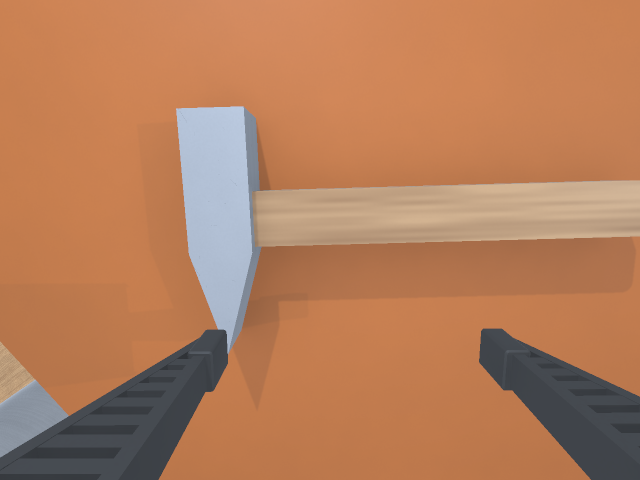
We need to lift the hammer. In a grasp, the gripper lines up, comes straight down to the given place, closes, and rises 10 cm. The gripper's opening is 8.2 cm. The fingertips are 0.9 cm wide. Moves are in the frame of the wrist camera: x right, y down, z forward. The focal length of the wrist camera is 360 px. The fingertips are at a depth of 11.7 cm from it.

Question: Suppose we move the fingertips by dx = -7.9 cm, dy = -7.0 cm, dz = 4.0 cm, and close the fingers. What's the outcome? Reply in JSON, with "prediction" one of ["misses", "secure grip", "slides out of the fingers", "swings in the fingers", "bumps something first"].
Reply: {"prediction": "swings in the fingers"}

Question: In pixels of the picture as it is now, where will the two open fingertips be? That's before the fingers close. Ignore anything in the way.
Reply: [71, 159] and [258, 157]

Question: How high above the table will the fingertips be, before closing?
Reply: 1.2 cm

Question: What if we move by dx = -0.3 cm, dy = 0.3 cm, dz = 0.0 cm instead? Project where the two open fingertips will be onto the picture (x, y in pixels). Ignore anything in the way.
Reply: [218, 357] and [470, 356]

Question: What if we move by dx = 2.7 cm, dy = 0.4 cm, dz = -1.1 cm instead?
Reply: [308, 371] and [586, 370]

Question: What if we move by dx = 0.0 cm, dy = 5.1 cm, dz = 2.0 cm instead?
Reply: [241, 463] and [455, 463]

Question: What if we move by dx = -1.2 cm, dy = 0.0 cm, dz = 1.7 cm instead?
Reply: [207, 333] and [427, 332]
